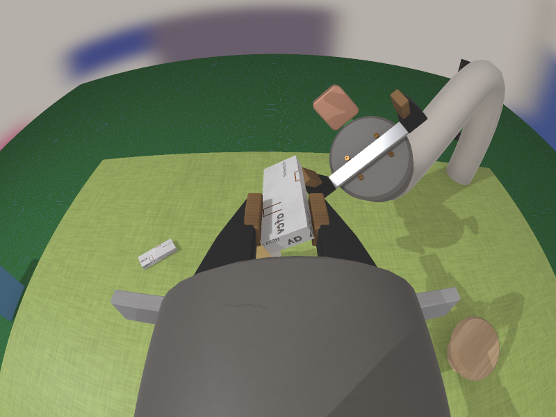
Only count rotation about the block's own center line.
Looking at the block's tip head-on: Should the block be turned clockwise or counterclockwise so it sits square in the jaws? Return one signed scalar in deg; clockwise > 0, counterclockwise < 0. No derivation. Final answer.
-27
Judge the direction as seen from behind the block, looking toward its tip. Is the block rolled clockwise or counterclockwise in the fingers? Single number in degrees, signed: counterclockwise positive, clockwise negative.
27
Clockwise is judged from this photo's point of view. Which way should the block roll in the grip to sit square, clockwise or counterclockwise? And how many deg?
clockwise, 27 deg
